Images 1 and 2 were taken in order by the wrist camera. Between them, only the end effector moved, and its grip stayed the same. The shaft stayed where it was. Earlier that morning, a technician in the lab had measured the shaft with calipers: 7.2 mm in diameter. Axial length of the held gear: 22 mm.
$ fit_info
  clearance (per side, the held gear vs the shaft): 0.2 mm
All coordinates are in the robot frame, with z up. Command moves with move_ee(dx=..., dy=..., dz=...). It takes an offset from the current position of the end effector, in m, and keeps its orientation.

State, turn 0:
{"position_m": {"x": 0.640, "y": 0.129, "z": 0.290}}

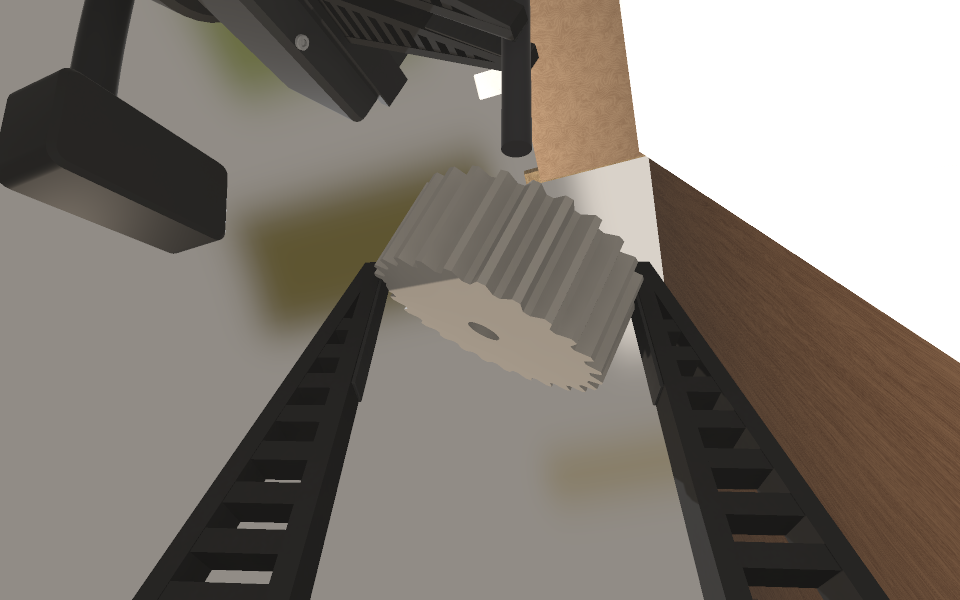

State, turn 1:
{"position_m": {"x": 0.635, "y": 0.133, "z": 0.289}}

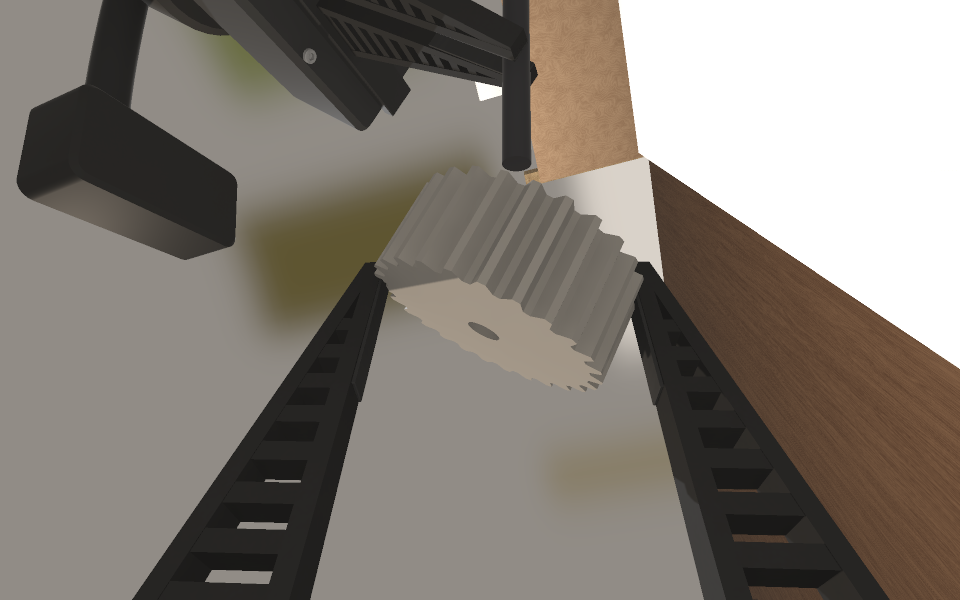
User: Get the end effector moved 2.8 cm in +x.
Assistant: move_ee(dx=0.028, dy=0.000, dz=0.000)
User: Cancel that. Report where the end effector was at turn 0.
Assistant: {"x": 0.640, "y": 0.129, "z": 0.290}
